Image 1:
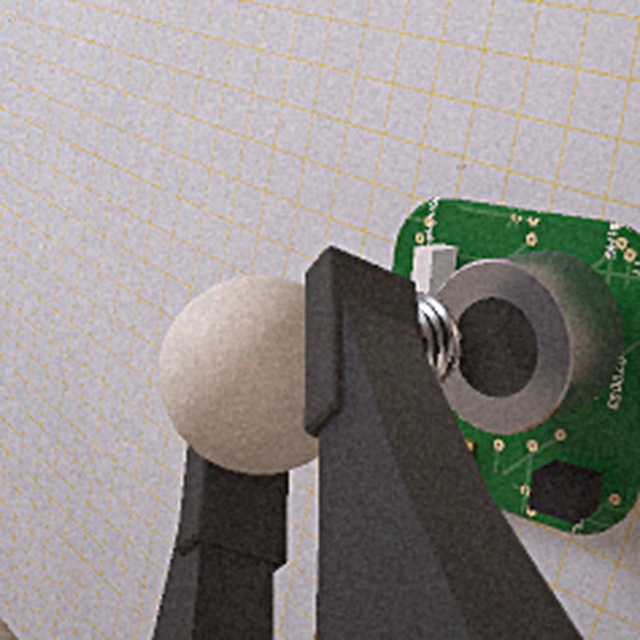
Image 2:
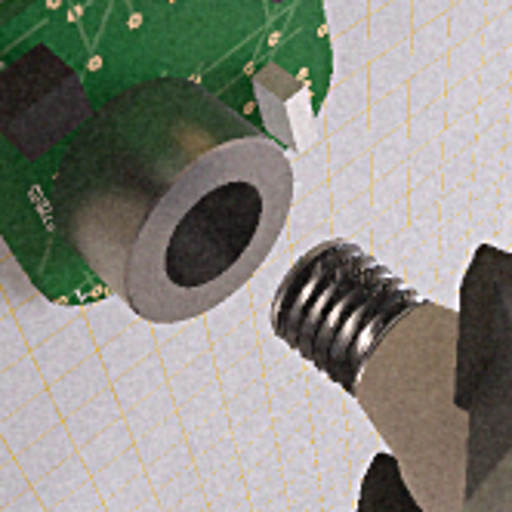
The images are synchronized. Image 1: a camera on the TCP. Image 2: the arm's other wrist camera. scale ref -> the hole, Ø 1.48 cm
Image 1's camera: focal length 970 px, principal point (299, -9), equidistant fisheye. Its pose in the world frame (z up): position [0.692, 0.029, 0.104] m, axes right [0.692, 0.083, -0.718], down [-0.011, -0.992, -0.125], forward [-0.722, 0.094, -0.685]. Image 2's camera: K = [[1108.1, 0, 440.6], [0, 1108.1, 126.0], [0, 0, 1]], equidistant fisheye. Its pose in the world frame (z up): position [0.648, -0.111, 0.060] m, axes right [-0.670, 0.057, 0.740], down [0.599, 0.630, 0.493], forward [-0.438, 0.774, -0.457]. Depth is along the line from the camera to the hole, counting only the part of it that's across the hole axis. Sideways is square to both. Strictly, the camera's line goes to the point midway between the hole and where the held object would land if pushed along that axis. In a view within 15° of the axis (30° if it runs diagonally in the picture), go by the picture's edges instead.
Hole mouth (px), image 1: (494, 348)
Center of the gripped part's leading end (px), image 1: (422, 339)
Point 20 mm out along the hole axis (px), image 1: (404, 371)
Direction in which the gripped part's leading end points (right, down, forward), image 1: [0.73, 0.11, 0.68]
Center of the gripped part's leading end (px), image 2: (311, 286)
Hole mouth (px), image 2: (214, 235)
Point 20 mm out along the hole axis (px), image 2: (334, 335)
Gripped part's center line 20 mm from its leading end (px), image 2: (443, 388)
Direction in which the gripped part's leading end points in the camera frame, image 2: [-0.75, -0.48, 0.46]
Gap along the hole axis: 0.0123 m
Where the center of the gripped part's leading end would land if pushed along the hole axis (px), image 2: (240, 227)
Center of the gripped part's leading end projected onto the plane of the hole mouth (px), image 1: (476, 327)
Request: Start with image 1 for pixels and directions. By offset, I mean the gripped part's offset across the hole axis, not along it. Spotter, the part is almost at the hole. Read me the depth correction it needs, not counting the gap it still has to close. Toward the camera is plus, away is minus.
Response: +2.2 mm
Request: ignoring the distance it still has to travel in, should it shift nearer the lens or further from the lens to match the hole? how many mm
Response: nearer the lens, 2.2 mm
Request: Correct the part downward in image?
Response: Yes
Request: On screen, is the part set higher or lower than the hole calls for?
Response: higher
